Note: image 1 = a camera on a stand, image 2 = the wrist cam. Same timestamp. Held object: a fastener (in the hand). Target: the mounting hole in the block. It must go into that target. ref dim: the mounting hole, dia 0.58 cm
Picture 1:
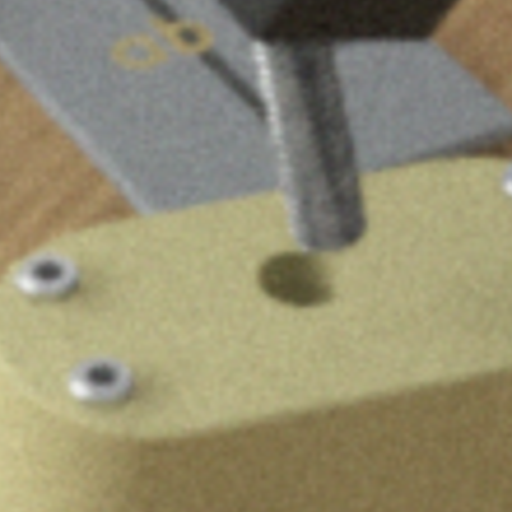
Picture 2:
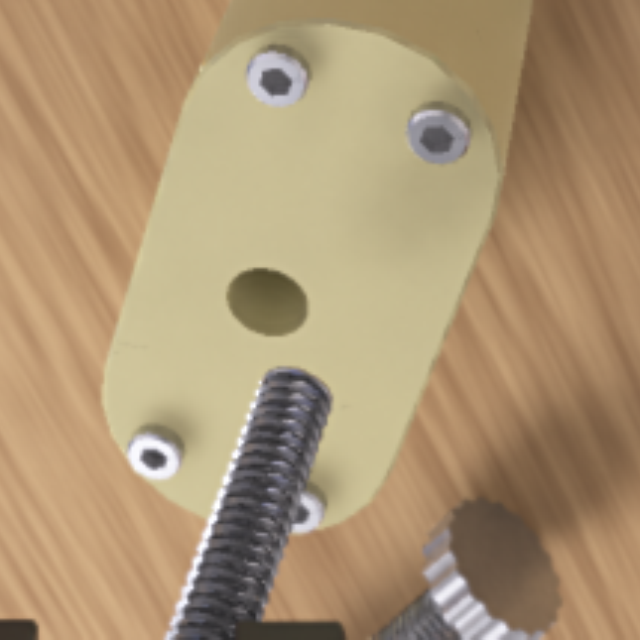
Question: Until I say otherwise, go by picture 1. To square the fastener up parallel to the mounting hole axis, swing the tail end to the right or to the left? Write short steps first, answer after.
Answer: Leading end at (330, 230)
10 mm back along its center line: (306, 110)
If it were straight, that would be at (341, 105)
The difference has a component of 34.3 px to the left
At about 16.32 px/mm, that's 34.3 / 16.32 = 2.1 mm
Its tail end leans asin(2.1 / 10) = 12° that way, so its leading end points to the right
Answer: Right

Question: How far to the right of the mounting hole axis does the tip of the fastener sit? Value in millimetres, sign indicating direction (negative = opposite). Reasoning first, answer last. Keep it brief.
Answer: Leading end at (330, 230), mounting hole at (300, 278)
Gap along the axis ≈ 6.8 mm
Pushed straight in, it lands at (323, 312)
Its miss has a component of 25.5 px to the right
Scale that way ≈ 15.43 px/mm
Offset = 25.5 / 15.43 = 1.7 mm
Answer: +1.7

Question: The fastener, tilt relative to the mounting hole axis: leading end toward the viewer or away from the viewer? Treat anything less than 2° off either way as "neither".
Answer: Away

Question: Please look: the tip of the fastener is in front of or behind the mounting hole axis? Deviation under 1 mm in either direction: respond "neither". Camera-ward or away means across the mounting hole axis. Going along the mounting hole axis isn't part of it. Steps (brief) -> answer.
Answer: Picture 1: leading end at (330, 230), mounting hole at (300, 278)
Picture 2: leading end at (298, 389), mounting hole at (267, 302)
Let g be the gap along the axis, d the offset away from picture 1's camera, and s the offset to the right in picture 1
s ≈ 1.7 mm
In picture 1 it looks 3.2 mm out along the axis: 0.77 g + 0.63 d = 3.2
In picture 2 it looks 3.7 mm across the axis (right is positive): -0.9 d + 0.43 s = 3.7
Solving: g = 6.9 mm, d = -3.3 mm
Answer: In front
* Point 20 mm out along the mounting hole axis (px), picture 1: (320, 30)
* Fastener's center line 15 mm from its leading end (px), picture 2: (225, 598)
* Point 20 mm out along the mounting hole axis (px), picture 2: (194, 525)
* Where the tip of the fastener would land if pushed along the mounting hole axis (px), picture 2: (318, 319)
